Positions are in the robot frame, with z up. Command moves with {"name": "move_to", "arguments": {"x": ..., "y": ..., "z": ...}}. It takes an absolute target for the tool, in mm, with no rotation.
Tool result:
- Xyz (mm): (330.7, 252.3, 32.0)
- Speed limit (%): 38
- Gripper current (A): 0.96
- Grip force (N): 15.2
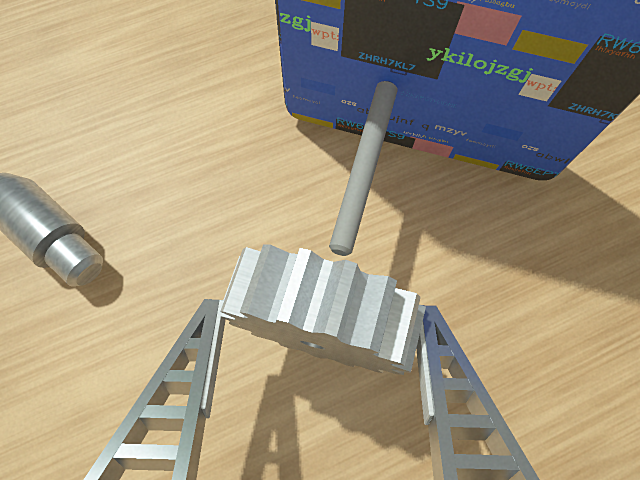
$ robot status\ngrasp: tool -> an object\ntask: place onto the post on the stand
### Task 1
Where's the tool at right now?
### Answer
(330.7, 252.3, 32.0)
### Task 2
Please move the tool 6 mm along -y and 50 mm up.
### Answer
{"name": "move_to", "arguments": {"x": 330.7, "y": 246.3, "z": 82.0}}
